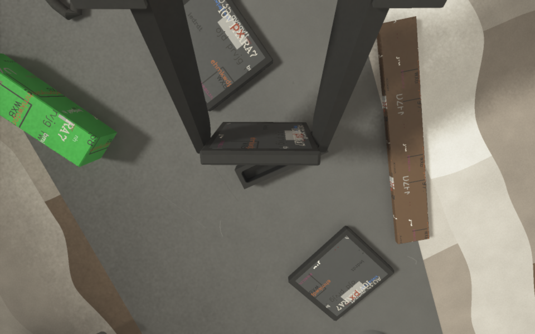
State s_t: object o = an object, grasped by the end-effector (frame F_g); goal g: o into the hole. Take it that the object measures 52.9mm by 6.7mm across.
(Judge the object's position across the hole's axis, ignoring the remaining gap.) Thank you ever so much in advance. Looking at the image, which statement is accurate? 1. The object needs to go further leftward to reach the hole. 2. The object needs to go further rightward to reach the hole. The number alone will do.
2
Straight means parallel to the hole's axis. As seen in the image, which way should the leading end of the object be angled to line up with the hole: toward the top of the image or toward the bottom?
bottom
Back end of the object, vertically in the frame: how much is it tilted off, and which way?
6°, down
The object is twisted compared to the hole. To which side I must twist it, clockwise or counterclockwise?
Counterclockwise
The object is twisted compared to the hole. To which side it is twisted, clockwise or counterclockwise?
Clockwise
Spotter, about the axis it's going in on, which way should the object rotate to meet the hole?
Counterclockwise
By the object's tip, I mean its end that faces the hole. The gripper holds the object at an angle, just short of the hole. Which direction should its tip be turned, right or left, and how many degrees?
Left, 2 degrees
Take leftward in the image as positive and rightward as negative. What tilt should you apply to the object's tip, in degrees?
2°
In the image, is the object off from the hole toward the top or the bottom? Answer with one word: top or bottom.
top
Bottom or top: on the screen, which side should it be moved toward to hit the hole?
bottom
